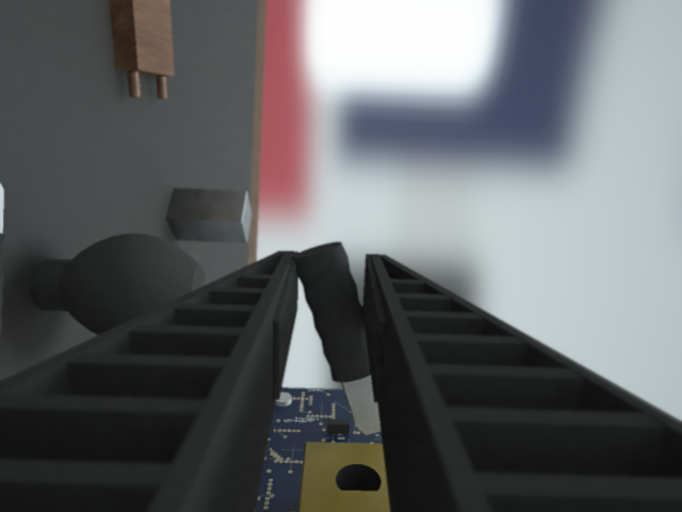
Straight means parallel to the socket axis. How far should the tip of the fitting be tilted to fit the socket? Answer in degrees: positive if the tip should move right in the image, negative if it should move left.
-19°
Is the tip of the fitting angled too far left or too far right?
Too far right
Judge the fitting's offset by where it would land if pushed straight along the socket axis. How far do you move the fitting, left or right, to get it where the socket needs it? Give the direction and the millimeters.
2.7 mm left
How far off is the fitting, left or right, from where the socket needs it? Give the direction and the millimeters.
2.7 mm right
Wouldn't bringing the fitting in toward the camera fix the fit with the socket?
Yes
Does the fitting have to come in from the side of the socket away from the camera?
Yes
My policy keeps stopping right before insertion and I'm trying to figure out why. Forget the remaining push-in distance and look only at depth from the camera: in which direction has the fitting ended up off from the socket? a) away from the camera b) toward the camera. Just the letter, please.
a
